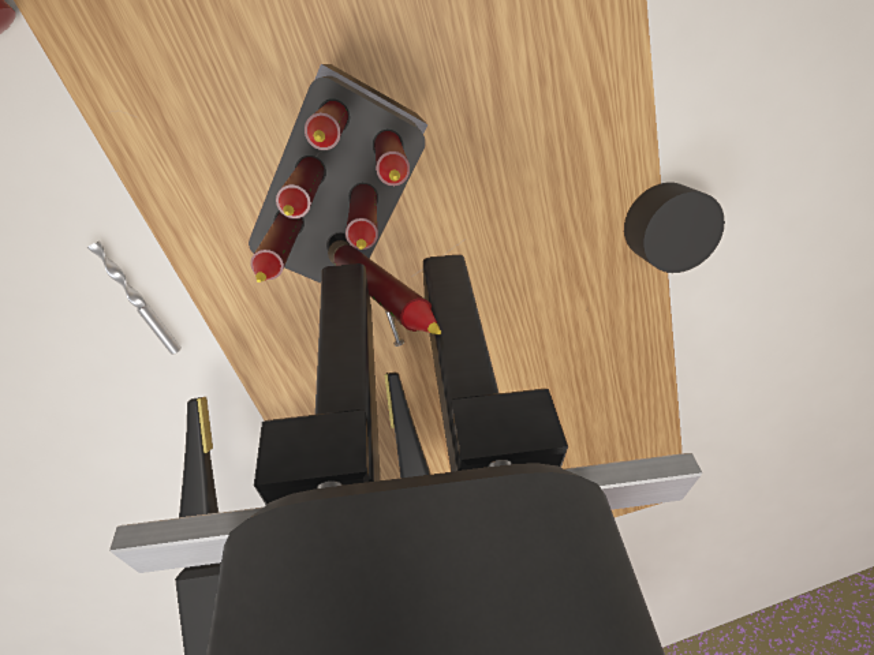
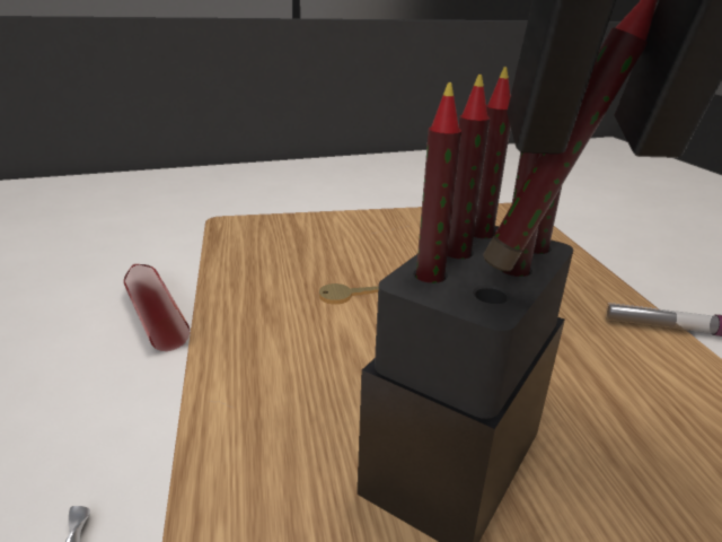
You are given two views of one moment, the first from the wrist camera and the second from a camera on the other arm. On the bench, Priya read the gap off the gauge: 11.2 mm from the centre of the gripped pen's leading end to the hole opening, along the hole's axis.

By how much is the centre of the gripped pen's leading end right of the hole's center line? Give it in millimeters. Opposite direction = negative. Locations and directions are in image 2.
0
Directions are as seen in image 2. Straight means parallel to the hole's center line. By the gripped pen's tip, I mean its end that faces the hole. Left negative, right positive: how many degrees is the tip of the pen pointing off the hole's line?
-20°
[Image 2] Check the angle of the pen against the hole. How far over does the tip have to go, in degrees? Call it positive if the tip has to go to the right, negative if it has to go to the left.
+20°
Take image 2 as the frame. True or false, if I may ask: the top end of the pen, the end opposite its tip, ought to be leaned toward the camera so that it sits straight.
True
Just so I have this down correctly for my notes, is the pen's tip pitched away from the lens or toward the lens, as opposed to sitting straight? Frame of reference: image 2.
Toward
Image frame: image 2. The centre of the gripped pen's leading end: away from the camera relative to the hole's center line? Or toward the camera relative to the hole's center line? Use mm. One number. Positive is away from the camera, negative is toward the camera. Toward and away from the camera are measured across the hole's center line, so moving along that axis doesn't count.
1
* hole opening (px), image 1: [341, 245]
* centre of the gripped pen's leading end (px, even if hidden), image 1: [339, 252]
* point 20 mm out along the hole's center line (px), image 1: [338, 261]
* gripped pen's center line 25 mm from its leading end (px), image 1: [359, 268]
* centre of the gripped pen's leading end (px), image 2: [496, 264]
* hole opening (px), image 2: [491, 294]
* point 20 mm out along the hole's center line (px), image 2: [500, 240]
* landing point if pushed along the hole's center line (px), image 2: [491, 293]
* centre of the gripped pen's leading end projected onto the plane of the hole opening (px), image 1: [341, 243]
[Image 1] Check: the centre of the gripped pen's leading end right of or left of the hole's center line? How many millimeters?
0 mm
